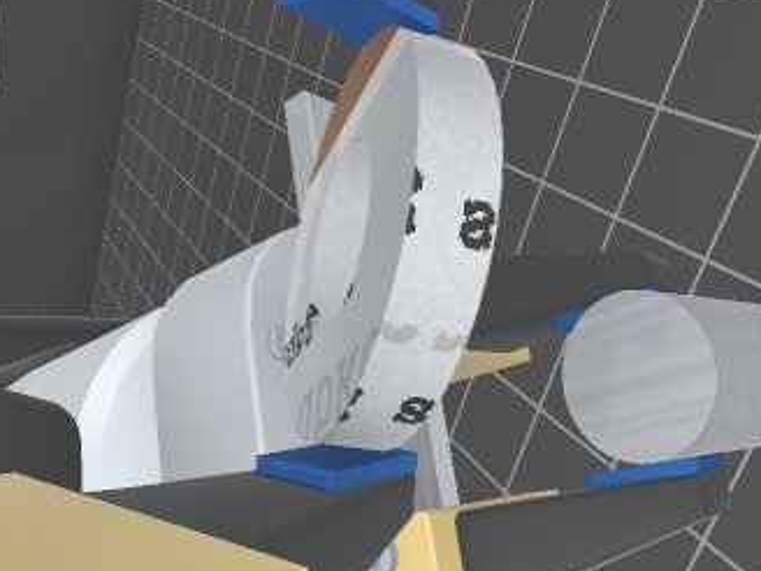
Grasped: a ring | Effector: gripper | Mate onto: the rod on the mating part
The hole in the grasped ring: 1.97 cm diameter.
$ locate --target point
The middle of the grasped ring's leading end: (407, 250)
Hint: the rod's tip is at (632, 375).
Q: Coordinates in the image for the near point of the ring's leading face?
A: (498, 227)
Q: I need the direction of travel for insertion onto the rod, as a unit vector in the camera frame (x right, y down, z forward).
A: [0.75, 0.05, 0.66]
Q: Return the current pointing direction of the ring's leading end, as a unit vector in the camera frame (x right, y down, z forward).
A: [0.93, 0.17, 0.33]
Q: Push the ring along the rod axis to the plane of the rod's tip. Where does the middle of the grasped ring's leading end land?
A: (524, 265)
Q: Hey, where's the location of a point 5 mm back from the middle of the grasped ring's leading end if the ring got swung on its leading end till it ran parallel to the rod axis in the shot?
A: (371, 245)
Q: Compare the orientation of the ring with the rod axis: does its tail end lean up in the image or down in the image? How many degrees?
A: Up, 6°
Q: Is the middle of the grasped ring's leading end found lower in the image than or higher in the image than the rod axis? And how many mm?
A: Higher, 11.7 mm
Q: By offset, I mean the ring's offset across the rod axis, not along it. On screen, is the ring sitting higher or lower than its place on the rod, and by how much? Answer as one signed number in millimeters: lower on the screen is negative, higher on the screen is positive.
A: +11.7 mm
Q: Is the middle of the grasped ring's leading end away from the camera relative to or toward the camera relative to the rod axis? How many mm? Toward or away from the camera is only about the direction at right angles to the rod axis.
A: Away, 16.1 mm
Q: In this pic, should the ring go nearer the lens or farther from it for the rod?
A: Nearer
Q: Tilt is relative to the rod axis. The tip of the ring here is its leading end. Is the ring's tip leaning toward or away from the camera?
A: It's leaning toward the camera.
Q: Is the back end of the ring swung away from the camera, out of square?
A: Yes
